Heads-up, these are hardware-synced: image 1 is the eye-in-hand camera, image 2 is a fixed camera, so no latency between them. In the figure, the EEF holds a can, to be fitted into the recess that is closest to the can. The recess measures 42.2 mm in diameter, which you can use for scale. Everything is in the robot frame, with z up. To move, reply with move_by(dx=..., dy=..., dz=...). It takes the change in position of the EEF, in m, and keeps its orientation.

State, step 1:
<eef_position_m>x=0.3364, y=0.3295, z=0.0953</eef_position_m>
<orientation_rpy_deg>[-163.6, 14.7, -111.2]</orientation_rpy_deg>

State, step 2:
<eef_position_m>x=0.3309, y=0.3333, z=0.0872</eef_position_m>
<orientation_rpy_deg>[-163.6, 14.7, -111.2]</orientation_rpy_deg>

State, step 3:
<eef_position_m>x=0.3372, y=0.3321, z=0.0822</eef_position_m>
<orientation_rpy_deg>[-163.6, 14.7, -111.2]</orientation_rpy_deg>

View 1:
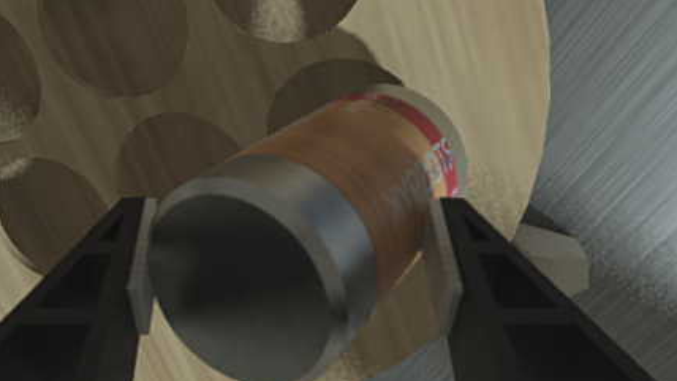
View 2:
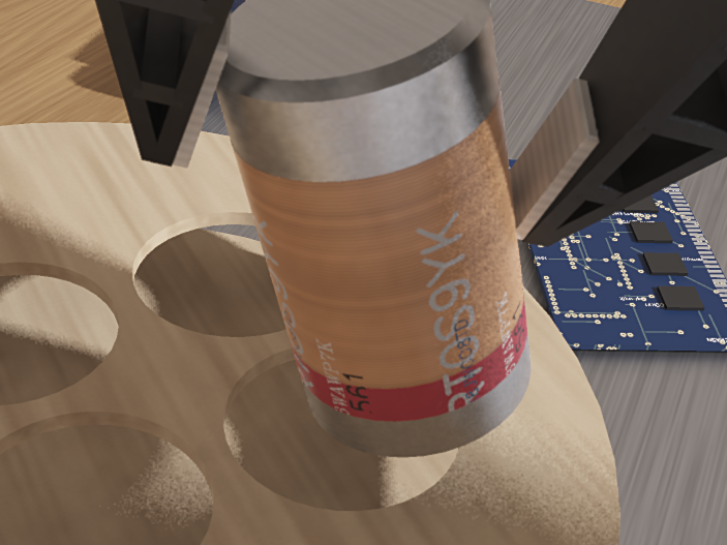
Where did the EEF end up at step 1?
x=0.3364, y=0.3295, z=0.0953
